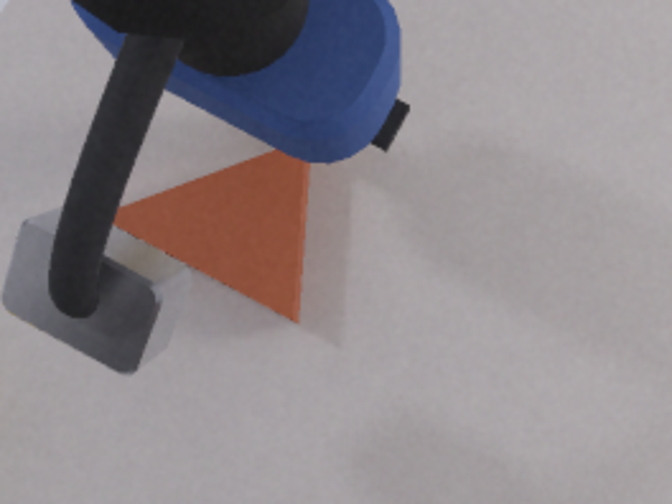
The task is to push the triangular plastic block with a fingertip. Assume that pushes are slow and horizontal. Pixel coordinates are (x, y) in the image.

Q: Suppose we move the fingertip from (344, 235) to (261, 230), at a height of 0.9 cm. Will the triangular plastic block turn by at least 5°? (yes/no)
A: no
